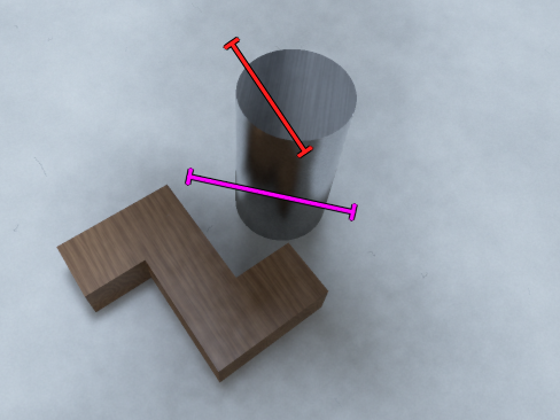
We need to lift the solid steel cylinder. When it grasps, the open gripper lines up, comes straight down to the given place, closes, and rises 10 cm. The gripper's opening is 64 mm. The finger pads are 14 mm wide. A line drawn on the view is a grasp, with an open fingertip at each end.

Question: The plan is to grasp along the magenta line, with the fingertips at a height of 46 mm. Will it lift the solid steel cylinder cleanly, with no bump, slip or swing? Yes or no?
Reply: No
